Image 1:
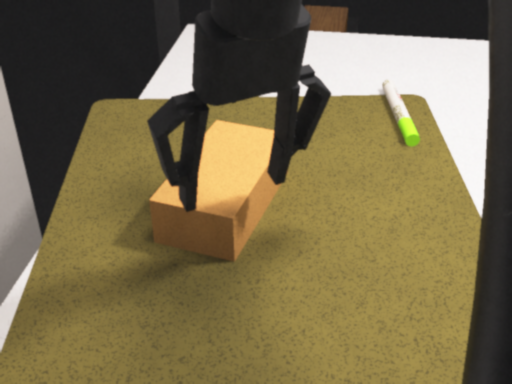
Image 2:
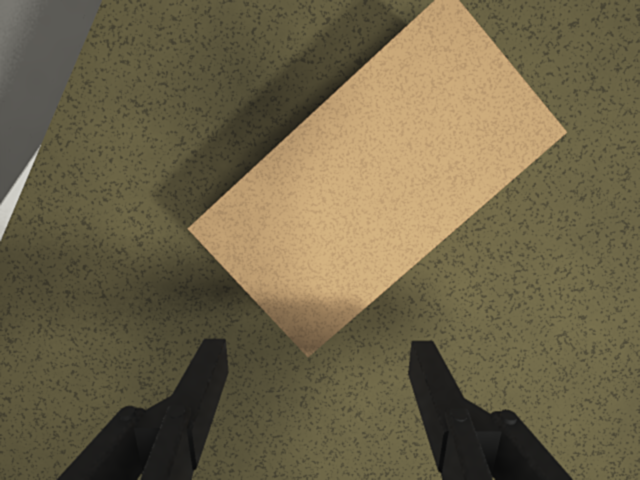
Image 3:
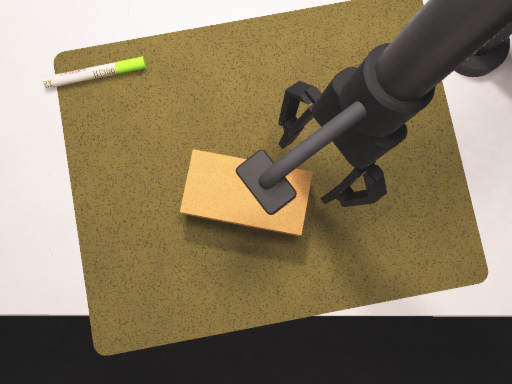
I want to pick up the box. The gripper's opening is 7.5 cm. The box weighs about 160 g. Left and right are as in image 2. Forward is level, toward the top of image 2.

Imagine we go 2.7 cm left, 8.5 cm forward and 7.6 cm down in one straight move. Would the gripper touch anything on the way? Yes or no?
Yes
